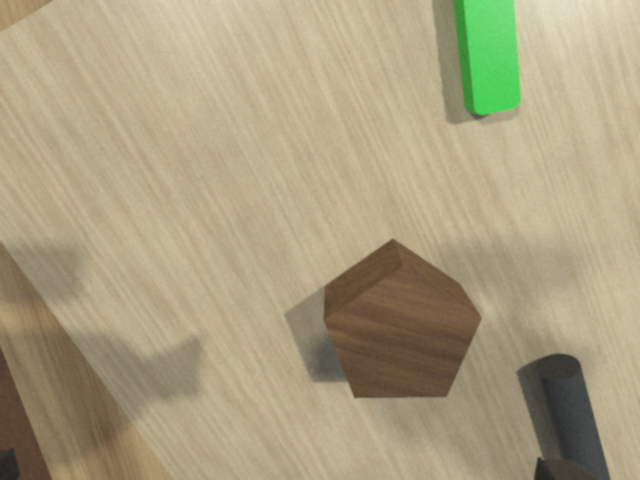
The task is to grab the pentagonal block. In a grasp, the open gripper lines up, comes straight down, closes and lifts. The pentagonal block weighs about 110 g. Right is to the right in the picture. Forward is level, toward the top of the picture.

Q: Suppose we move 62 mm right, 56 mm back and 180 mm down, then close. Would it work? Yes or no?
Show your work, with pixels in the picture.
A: Open fingertips: [339, 305] and [501, 306]
Their height above the table: 13 mm
Way in: a finger hits the pentagonal block at [338, 336].
Answer: No
